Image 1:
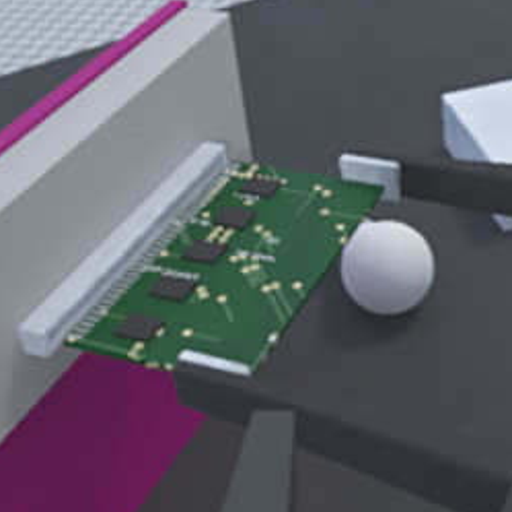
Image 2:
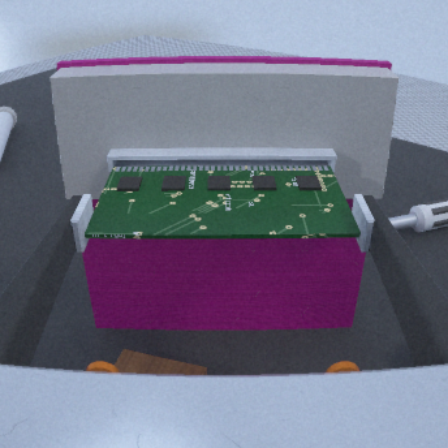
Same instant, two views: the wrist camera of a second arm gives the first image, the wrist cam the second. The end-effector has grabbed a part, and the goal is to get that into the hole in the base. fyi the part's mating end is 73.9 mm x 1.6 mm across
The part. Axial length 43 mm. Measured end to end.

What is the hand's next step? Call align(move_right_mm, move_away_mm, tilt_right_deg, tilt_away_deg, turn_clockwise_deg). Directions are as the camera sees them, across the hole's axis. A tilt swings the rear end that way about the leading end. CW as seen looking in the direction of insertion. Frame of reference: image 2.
align(0.0, -0.2, 0, 0, 0)
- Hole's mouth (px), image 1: (145, 240)
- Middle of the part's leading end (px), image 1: (155, 243)
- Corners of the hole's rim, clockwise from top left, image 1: (222, 154), (224, 164), (51, 346), (48, 335)
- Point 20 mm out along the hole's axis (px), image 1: (218, 255)
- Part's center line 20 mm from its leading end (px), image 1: (229, 258)
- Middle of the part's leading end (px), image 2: (221, 167)
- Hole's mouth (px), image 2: (221, 163)
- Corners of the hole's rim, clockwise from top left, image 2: (112, 160), (331, 160), (330, 168), (113, 168)
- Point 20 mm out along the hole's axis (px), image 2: (222, 190)
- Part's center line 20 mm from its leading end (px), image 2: (222, 195)
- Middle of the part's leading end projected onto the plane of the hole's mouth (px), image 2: (221, 164)
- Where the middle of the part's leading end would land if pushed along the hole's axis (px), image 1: (145, 241)
